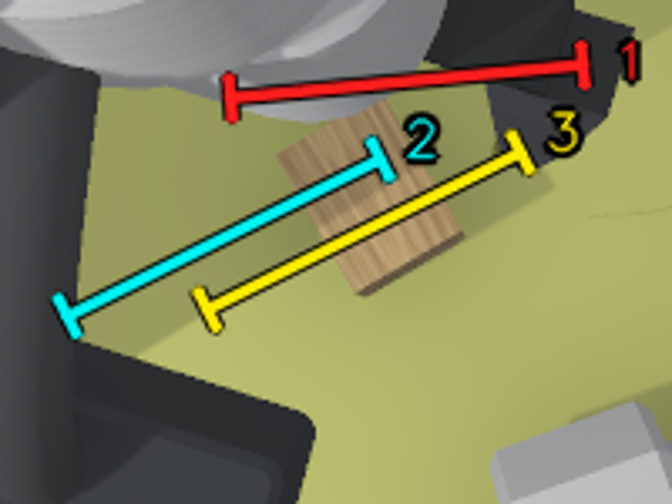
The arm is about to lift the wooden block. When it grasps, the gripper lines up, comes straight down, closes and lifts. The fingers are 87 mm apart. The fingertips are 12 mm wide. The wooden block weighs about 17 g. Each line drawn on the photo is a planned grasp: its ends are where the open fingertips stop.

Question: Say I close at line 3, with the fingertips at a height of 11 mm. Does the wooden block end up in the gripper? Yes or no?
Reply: Yes
